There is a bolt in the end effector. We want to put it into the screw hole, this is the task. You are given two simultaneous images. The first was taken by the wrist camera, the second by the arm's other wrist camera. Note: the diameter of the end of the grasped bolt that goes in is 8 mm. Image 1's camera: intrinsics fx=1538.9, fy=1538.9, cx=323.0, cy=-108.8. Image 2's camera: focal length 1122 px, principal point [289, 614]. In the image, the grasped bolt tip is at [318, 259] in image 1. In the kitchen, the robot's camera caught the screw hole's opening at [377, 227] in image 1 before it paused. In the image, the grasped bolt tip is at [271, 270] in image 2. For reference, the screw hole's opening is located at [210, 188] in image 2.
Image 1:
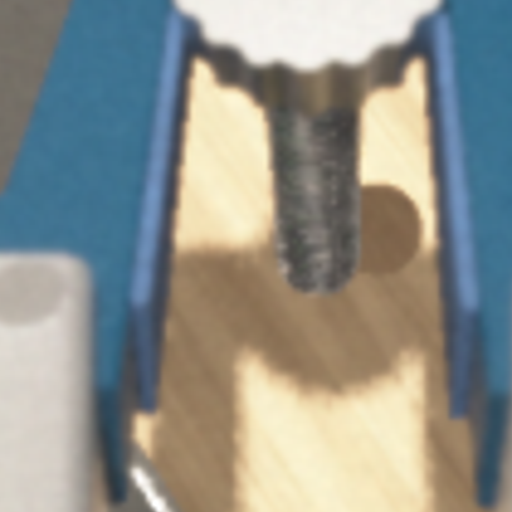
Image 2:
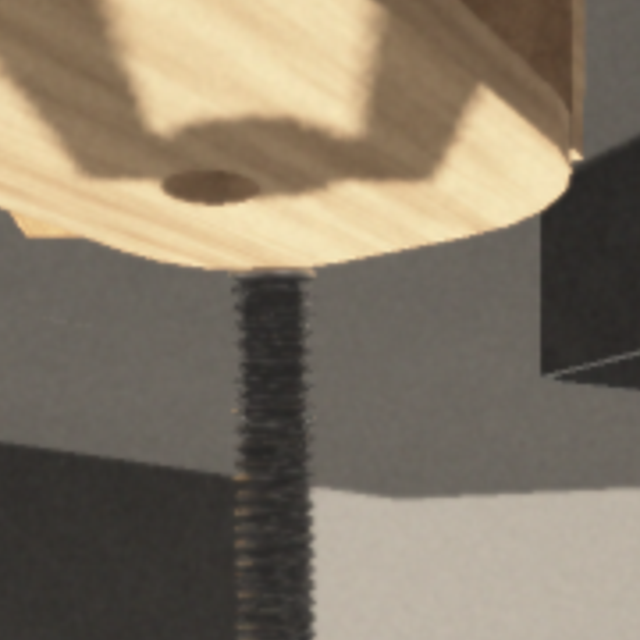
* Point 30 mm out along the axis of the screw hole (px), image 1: [389, 151]
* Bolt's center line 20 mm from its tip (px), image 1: [315, 165]
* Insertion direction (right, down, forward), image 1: [0.00, 0.41, 0.91]
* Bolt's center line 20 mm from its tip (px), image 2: [274, 490]
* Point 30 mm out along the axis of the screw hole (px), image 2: [210, 505]
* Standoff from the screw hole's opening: 9 mm
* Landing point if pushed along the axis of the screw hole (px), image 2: [272, 169]
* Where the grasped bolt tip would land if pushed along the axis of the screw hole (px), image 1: [318, 276]
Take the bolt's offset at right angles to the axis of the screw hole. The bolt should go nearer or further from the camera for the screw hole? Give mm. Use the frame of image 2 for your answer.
Further, 5 mm.
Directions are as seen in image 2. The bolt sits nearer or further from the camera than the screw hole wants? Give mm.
Nearer, 5 mm.
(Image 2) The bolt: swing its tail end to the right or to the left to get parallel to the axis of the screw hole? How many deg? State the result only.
1° left
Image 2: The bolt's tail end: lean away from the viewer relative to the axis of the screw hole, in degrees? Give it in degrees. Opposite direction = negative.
12
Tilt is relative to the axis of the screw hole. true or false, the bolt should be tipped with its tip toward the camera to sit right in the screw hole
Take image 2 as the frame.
false
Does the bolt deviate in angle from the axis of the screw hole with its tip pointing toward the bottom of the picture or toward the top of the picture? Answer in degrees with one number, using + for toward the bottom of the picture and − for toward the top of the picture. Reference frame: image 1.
12
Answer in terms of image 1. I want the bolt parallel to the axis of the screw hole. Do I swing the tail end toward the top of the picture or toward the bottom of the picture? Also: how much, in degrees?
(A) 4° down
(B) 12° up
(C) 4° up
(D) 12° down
D
